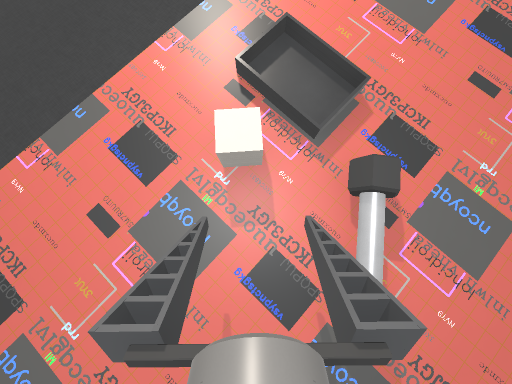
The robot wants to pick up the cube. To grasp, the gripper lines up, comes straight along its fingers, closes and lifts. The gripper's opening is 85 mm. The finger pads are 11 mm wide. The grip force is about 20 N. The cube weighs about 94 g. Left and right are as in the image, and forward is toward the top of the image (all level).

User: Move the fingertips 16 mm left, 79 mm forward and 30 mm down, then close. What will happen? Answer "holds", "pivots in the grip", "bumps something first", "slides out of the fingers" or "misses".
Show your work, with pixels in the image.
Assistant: Open fingertips: [202, 149] and [280, 148]
Their height above the table: 28 mm
Way in: clear.
The fingers overlap it by 22 mm from their tips.
Width at the pads: 47 mm
Once gripped, the pads press on it head-on.
Weight: about 94 g
Center of mass: [240, 139]
The pads can hold that.
Answer: holds
